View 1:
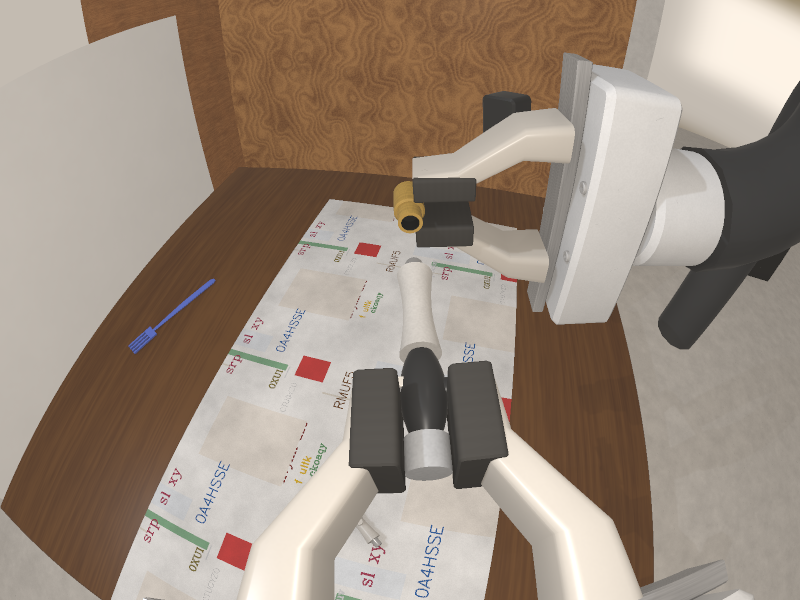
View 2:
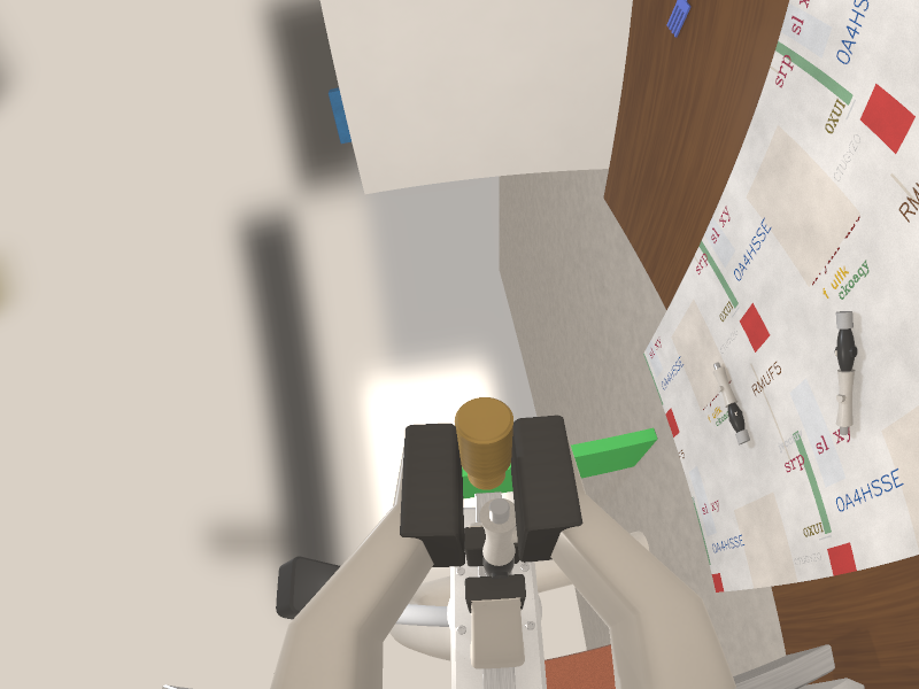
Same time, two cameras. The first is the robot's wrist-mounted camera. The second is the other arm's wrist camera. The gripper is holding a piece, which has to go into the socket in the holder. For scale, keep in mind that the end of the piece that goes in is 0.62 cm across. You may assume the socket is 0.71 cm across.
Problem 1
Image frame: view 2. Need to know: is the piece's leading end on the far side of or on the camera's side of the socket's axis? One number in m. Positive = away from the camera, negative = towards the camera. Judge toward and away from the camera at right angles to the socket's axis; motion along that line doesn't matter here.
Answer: 0.0001
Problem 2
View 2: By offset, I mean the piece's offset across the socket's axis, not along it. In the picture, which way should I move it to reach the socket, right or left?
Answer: left
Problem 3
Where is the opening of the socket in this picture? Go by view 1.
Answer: (410, 223)
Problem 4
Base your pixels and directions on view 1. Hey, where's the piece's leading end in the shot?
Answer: (413, 263)
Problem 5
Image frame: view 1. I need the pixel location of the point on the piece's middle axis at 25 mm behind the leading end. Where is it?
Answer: (417, 315)
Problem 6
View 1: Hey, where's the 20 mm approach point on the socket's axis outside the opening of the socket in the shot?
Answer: (413, 255)
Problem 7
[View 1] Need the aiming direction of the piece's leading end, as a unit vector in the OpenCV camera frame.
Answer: [-0.03, -0.72, 0.70]
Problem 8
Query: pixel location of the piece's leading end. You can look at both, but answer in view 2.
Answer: (499, 506)
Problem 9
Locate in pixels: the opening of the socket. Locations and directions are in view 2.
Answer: (486, 473)
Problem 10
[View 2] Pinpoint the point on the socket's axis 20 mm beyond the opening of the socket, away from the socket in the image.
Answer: (488, 506)
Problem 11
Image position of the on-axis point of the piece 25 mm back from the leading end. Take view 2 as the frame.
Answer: (499, 536)
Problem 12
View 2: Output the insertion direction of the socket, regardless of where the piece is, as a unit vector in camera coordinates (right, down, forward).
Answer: [-0.07, -0.73, -0.68]
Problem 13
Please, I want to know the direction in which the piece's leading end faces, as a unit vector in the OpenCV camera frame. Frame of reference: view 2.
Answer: [-0.07, -0.73, -0.68]
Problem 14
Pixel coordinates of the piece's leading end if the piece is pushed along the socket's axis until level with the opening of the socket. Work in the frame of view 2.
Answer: (499, 472)
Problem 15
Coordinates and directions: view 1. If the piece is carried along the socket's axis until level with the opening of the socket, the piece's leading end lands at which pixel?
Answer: (410, 230)
